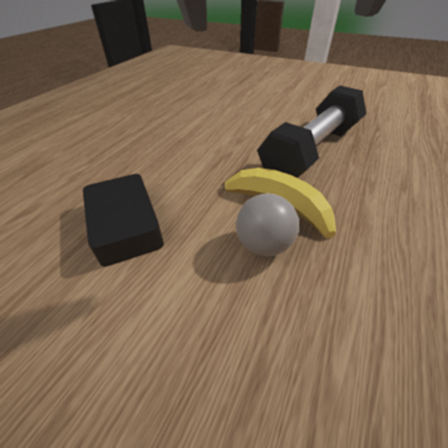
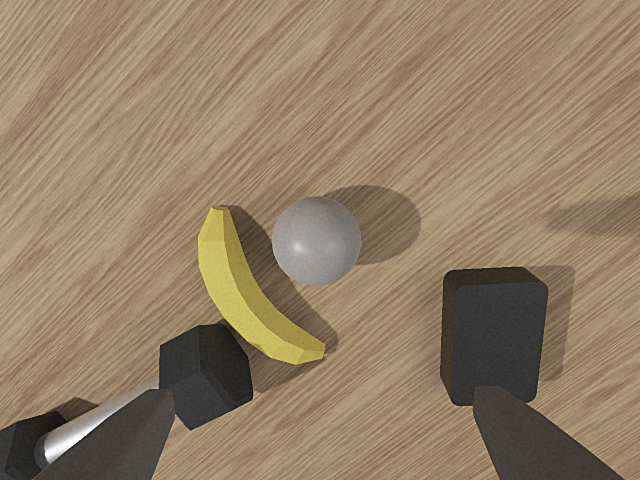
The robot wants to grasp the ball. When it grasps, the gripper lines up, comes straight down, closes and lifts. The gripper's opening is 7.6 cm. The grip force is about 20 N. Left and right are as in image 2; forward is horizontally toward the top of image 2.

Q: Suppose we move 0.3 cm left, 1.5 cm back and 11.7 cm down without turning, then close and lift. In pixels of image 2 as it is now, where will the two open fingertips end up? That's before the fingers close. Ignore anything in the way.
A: (243, 279) and (388, 277)

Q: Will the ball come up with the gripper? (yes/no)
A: no
